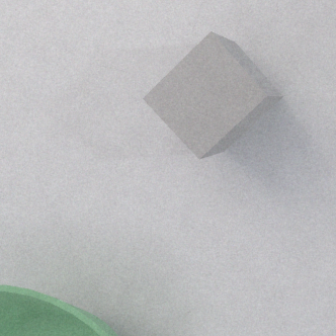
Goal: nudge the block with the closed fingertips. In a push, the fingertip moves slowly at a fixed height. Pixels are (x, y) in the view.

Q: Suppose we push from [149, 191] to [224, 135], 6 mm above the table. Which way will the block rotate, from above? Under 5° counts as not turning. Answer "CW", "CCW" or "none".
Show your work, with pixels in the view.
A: In the view, it goes mostly right.
The center of mass is at [218, 97]. Projected to the push's height, it's at [226, 97].
The push's line passes below the center of mass.
Pushing right, below the center of mass, turns it counterclockwise.
Answer: CCW
